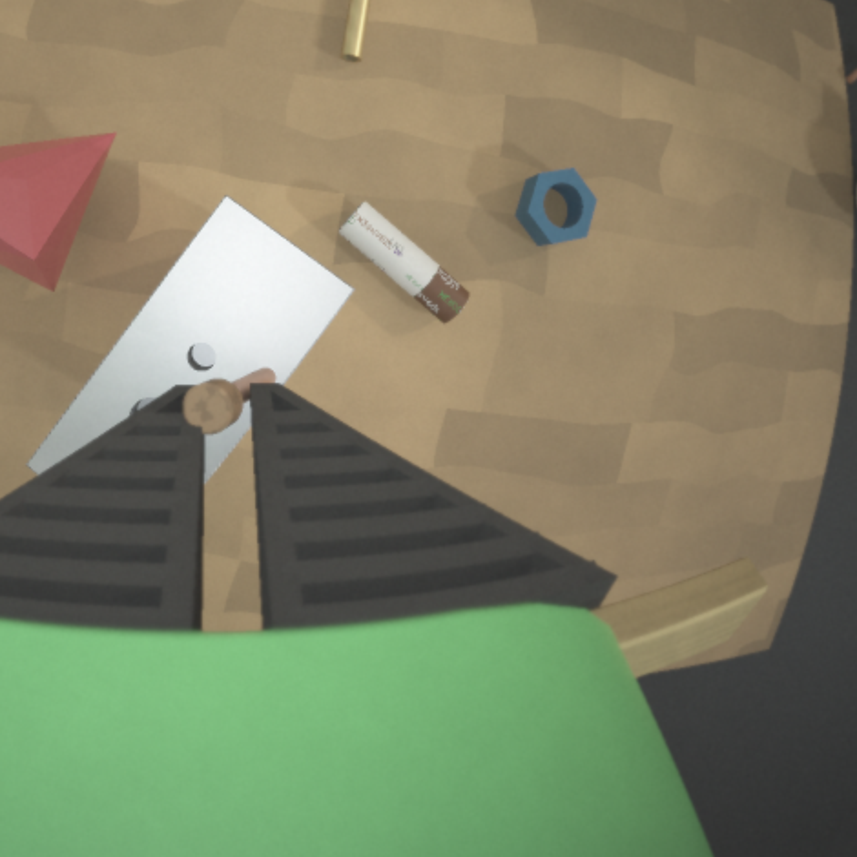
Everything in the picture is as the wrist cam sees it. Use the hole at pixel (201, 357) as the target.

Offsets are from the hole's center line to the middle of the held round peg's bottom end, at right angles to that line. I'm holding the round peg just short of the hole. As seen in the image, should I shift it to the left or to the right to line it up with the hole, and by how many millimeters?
To the left, 12 mm
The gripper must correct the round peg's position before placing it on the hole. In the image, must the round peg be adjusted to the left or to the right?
To the left
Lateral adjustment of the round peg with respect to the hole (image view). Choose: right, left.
Left
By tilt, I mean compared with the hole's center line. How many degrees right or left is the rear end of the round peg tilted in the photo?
14° left.
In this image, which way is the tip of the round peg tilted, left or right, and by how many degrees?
Right, 14 degrees
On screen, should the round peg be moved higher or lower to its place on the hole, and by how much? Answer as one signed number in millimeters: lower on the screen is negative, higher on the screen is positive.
+4 mm
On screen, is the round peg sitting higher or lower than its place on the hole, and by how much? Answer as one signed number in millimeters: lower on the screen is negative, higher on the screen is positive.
-4 mm
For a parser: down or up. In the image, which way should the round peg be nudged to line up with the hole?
up
